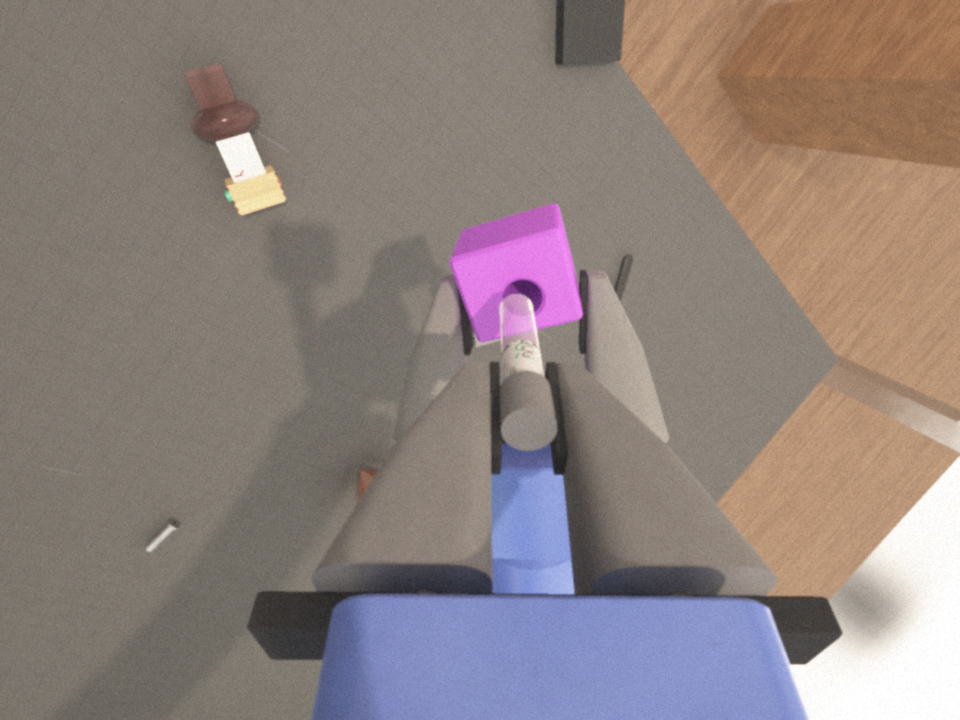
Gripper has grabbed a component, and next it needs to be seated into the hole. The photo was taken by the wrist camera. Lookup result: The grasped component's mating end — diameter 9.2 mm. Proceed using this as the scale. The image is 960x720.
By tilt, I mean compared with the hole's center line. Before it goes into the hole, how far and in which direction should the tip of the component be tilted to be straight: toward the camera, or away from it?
2° away from the camera

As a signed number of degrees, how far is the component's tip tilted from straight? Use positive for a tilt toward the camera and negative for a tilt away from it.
+2°

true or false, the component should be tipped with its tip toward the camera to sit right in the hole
false

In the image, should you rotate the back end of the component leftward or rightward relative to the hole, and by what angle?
Leftward, 5°

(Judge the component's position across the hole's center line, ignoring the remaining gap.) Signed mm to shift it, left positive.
-1.6 mm

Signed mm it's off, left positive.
1.6 mm

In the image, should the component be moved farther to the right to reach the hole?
Yes

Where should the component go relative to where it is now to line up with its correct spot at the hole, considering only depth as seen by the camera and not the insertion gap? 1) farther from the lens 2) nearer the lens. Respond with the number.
1

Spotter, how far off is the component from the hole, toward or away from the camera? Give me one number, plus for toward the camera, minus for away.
+2.0 mm
